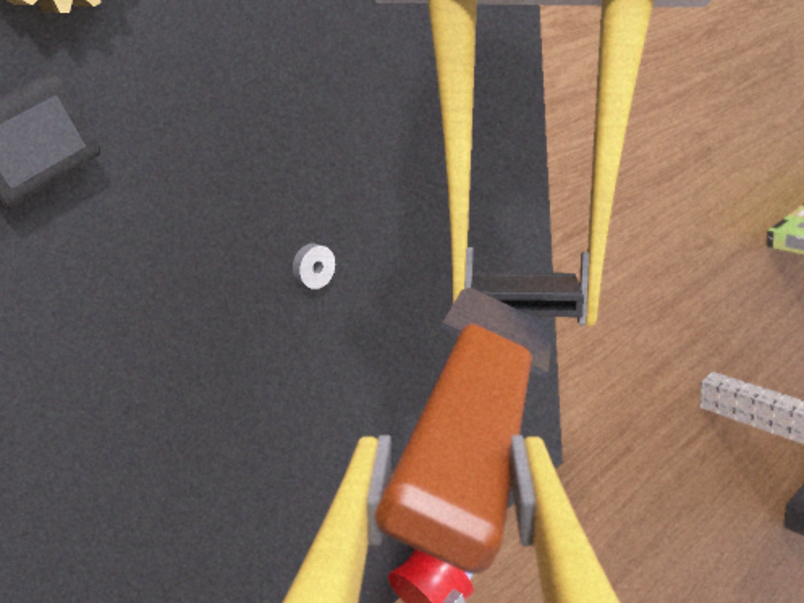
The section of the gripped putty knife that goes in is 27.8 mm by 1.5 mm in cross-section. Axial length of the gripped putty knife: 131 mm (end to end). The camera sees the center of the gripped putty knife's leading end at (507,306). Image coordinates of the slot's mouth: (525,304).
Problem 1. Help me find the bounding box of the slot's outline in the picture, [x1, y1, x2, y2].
[475, 299, 576, 310]
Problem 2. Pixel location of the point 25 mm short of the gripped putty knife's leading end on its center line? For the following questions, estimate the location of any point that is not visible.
(500,329)
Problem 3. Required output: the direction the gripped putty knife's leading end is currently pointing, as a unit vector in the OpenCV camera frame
[0.16, -0.25, 0.96]
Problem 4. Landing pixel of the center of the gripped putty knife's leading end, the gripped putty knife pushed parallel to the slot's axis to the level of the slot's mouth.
(507,302)
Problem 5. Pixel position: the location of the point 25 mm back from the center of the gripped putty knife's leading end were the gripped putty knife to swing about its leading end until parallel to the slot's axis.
(507,327)
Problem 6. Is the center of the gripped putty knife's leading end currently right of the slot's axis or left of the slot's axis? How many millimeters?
5.3 mm left
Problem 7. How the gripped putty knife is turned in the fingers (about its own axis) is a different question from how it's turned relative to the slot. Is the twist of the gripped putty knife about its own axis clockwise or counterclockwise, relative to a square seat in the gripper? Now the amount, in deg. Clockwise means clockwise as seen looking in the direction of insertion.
24° clockwise
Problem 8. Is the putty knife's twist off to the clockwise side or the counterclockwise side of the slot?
clockwise
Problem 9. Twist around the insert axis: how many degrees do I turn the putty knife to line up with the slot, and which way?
24°, counterclockwise
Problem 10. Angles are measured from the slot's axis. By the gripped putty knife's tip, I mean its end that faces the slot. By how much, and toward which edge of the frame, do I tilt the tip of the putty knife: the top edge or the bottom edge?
2° toward the bottom edge
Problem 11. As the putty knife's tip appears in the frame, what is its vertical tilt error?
Tip tilted up
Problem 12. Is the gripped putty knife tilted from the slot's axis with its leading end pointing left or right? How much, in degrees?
4° right
